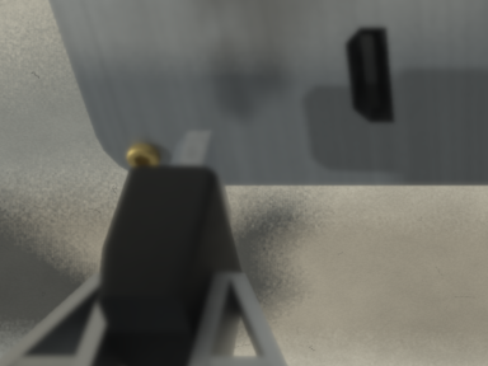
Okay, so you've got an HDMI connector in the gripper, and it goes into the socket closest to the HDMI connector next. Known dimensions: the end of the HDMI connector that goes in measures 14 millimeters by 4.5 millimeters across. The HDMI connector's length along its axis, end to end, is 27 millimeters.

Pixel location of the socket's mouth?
(369, 76)
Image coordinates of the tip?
(204, 173)
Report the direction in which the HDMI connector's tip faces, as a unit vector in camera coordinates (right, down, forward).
[0.00, -0.72, 0.69]
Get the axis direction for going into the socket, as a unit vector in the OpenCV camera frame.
[0.00, -0.72, 0.69]
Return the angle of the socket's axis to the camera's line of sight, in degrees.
38
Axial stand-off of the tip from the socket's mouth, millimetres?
9.0 mm
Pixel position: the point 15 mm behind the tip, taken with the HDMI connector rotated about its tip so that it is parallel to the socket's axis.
(179, 265)
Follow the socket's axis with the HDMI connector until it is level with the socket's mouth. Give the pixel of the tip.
(216, 125)
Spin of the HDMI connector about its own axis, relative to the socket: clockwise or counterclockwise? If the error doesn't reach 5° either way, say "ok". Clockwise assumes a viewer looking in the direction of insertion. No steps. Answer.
ok
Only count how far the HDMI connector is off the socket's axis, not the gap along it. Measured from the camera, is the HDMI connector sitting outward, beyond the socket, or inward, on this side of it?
Outward
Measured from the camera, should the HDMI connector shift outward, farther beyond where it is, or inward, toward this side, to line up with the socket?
Inward
